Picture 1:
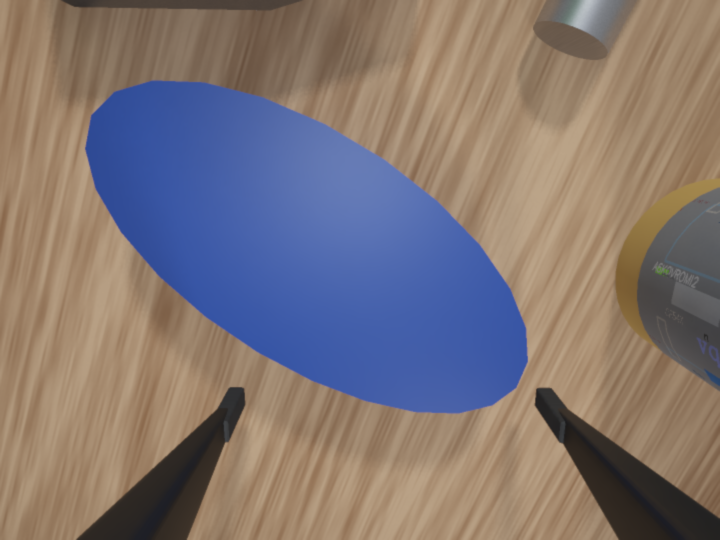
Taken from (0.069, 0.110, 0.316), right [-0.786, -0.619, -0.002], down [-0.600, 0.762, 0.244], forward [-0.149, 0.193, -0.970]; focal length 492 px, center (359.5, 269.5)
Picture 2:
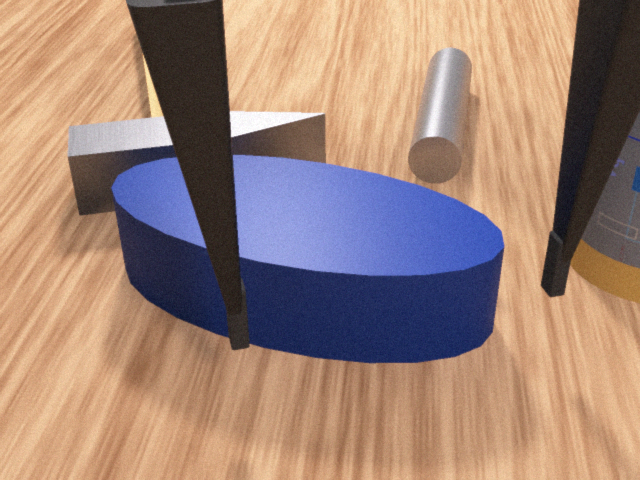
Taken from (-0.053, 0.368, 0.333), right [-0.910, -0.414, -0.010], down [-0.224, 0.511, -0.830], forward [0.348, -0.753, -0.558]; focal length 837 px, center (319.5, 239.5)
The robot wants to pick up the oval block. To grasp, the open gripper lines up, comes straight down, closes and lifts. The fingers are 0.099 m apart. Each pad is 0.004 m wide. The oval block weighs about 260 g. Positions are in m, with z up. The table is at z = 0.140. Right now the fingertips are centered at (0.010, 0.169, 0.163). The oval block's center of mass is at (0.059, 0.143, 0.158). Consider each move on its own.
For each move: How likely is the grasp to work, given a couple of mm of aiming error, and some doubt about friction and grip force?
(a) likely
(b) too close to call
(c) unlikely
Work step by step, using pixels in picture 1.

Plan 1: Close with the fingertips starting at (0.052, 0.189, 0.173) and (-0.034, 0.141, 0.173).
Open fingertips: (249, 382) and (552, 427)
Their height above the table: 0.033 m
Way in: clear.
The fingers overlap it by 0.003 m from their tips.
They only catch its edge, so the first finger pushes it aside.
Answer: c

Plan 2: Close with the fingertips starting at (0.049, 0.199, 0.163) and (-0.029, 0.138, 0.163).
Open fingertips: (245, 396) and (534, 396)
Their height above the table: 0.023 m
Way in: clear.
The fingers overlap it by 0.013 m from their tips.
They only catch its edge, so the first finger pushes it aside.
Answer: c

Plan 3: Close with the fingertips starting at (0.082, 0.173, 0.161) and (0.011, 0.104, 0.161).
Open fingertips: (211, 279) and (514, 246)
Their height above the table: 0.021 m
Way in: a finger hits the oval block at (177, 284).
Answer: c

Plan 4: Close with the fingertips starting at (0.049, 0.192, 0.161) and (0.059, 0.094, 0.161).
Open fingertips: (259, 379) and (421, 126)
Their height above the table: 0.021 m
Way in: clear.
The fingers overlap it by 0.016 m from their tips.
Width at the pads: 0.067 m
Once gripped, the pads press on it head-on.
Weight: about 260 g
Center of mass: (322, 248), 0.006 m horizontally from the middle of where it's gripped
The pads can hold that.
Answer: a

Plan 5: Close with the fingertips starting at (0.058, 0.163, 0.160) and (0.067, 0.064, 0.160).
Open fingertips: (288, 298) and (462, 25)
Their height above the table: 0.020 m
Way in: a finger hits the oval block at (270, 312).
Answer: c

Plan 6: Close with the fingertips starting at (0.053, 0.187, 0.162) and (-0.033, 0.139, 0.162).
Open fingertips: (257, 361) and (540, 404)
Their height above the table: 0.022 m
Way in: clear.
The fingers overlap it by 0.015 m from their tips.
They only catch its edge, so the first finger pushes it aside.
Answer: c
